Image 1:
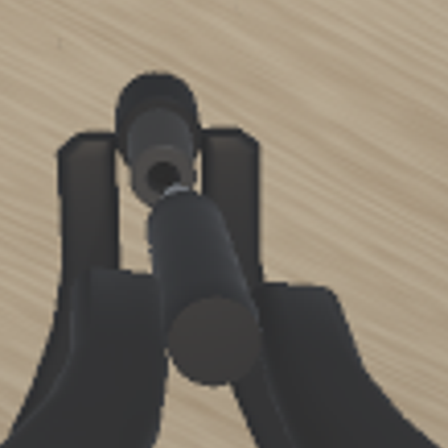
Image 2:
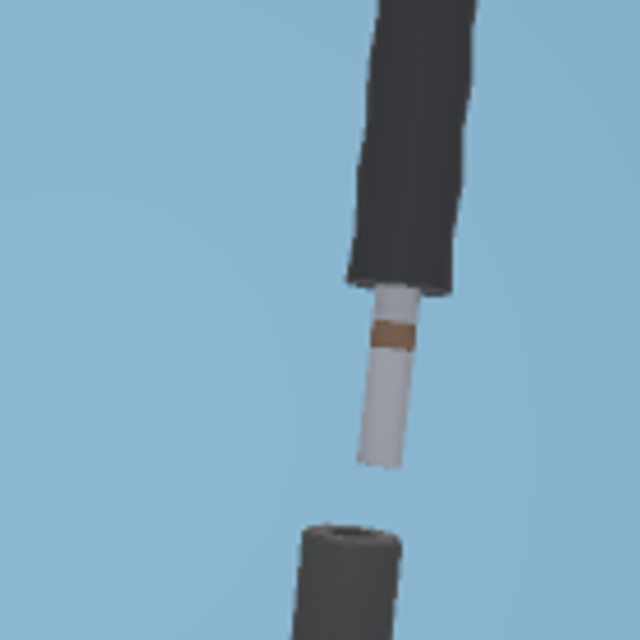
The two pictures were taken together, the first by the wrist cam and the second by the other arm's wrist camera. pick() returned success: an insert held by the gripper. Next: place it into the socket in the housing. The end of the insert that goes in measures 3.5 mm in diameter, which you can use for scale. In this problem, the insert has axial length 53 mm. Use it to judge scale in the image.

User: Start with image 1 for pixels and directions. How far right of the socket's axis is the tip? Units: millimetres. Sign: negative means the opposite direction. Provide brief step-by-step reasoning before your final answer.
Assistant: Tip at [177, 199], socket at [163, 178]
Gap along the axis ≈ 5.5 mm
Pushed straight in, it lands at [175, 183]
Its miss has a component of 11.5 px right
Scale that way ≈ 8.46 px/mm
Offset = 11.5 / 8.46 = 1.4 mm
So: 1.4
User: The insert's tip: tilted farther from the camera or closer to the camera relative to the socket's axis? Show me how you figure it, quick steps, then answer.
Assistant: If it were straight, the insert would be seen about 20° from end-on
It's seen about 13° from end-on
Its tail end leans 20 - 13 = 7° closer to the camera, so its tip points farther from the camera
So: Farther
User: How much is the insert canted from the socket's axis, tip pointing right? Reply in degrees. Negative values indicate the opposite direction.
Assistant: -2
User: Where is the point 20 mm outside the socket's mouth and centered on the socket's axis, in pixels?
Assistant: [169, 241]
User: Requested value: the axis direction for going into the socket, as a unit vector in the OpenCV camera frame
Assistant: [0.01, -0.35, 0.94]
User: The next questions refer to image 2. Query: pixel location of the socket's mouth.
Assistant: [352, 532]
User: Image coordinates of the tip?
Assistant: [378, 466]
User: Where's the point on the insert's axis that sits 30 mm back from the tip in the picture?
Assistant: [418, 89]
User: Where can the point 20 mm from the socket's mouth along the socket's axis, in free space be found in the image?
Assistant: [378, 278]
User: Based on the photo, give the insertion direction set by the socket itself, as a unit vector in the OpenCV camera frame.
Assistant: [-0.09, 0.98, 0.20]
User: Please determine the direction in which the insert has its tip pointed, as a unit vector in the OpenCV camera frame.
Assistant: [-0.11, 0.99, 0.07]
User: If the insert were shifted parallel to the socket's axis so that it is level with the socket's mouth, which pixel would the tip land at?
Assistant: [371, 536]
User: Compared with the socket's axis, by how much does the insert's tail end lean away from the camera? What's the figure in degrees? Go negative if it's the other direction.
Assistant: 7
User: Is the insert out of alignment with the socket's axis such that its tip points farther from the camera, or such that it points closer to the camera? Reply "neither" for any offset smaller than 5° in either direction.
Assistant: Closer
